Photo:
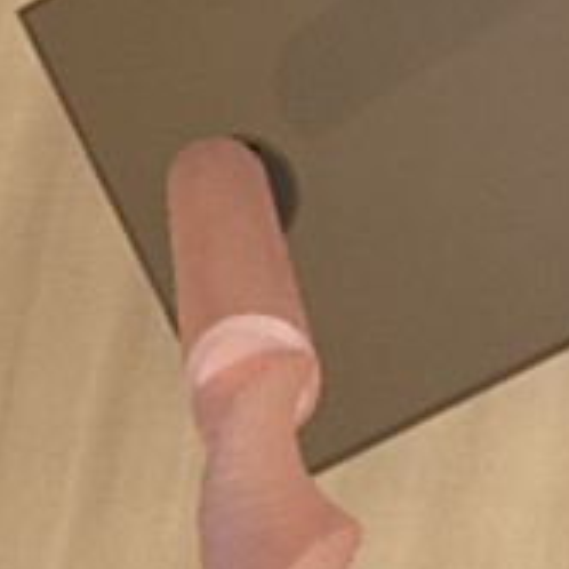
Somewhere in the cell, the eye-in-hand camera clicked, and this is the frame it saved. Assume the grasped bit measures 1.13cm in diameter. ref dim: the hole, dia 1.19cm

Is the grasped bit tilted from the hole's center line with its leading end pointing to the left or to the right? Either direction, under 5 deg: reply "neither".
Left

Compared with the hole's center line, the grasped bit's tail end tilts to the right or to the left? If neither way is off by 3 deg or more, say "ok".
Right

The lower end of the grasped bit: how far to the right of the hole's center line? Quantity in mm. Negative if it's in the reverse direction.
-0.1

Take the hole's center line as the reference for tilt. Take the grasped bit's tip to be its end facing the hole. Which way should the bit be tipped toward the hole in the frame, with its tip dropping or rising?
dropping

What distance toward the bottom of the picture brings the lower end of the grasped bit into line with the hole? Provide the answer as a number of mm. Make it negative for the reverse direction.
+1.9

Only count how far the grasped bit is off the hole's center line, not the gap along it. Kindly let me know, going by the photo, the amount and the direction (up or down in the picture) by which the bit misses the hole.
Up, 1.9 mm

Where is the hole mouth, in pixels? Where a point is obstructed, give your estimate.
(241, 193)

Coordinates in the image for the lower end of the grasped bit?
(216, 183)

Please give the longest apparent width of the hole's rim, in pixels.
102 px

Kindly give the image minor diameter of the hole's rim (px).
96 px

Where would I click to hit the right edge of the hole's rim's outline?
(290, 194)

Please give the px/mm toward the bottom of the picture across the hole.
8.6

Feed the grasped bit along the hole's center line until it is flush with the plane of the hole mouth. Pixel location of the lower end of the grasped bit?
(240, 177)

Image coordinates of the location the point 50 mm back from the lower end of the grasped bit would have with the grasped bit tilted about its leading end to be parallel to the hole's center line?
(83, 218)

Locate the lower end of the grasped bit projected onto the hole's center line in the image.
(217, 201)
